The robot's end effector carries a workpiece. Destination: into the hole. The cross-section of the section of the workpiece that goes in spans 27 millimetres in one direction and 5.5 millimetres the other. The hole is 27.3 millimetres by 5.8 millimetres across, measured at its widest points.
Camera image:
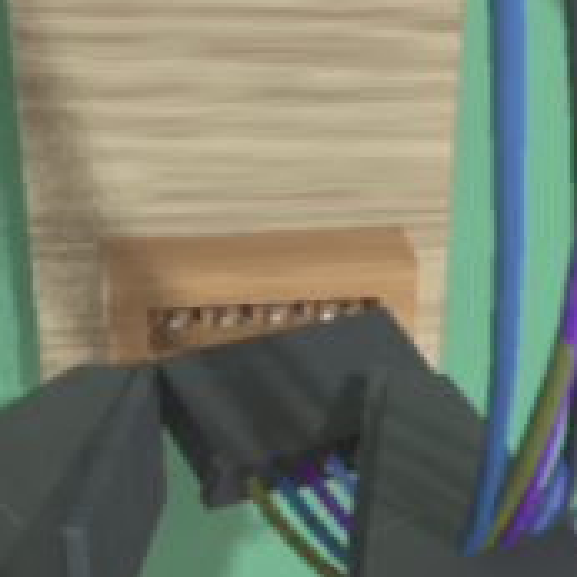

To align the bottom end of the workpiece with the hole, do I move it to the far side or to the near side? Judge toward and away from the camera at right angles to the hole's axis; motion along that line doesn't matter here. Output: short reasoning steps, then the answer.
Leading end at [268, 347], hole at [265, 324]
Gap along the axis ≈ 23.5 mm
Pushed straight in, it lands at [238, 249]
Its miss has a component of 79.7 px to the near side
Scale that way ≈ 7.82 px/mm
Offset = 79.7 / 7.82 = 10.2 mm
So: far side

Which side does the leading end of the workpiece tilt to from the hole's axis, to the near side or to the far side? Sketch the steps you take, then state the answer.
Leading end at [268, 347]
10 mm back along its center line: [317, 419]
If it were straight, that would be at [283, 396]
The difference has a component of 39.1 px to the far side
At about 8.76 px/mm, that's 39.1 / 8.76 = 4.5 mm
Its back end leans asin(4.5 / 10) = 27° that way, so its leading end points to the near side
So: near side

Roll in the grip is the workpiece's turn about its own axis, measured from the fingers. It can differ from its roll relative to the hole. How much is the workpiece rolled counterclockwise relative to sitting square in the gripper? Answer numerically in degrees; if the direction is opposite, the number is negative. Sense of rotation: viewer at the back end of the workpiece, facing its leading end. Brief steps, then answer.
Across its leading end, its midline runs from [149, 375] to [377, 322]
Square in the fingers, that would run from [148, 405] to [383, 292]
So it's rolled about 20° clockwise
So: -20

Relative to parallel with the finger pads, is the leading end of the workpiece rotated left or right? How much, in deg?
left, 33°

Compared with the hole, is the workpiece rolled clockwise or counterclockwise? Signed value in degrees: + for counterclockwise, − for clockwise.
-7

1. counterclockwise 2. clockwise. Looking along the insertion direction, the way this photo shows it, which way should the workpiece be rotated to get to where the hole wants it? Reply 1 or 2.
1

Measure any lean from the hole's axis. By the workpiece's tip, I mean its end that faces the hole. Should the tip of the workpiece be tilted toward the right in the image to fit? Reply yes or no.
yes

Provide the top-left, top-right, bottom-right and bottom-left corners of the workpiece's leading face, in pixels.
[154, 356], [384, 303], [370, 339], [144, 394]

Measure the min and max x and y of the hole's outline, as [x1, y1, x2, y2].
[146, 296, 380, 353]

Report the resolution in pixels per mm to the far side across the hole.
7.6

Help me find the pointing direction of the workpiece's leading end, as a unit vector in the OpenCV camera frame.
[-0.53, -0.74, 0.41]
